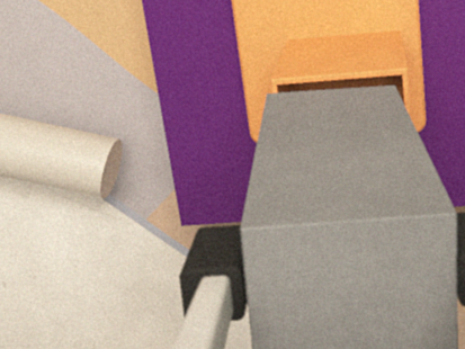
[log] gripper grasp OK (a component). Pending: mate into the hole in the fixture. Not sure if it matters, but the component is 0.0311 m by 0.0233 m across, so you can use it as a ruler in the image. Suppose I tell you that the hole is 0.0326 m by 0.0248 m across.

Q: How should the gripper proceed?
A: Swing the component's back end 4° left and 3° away from the camera, pivoting on its tip. Twist it 2° counterclockwise, as seen from its back end. Shift the component 0.2 cm right and 0.1 cm away from the camera. Then push it straight in.
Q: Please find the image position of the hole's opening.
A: [343, 124]
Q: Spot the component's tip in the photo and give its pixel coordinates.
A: [333, 134]
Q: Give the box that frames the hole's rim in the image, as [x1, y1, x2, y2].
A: [276, 74, 408, 172]
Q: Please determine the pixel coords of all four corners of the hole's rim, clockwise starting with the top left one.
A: [276, 84], [402, 74], [408, 163], [287, 172]
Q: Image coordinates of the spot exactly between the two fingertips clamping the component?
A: [348, 242]
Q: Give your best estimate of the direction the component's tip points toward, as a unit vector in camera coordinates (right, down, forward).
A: [-0.06, -0.25, 0.97]
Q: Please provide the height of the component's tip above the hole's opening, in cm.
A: 1.2 cm
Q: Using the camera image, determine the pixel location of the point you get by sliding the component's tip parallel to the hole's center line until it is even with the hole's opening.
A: [335, 118]
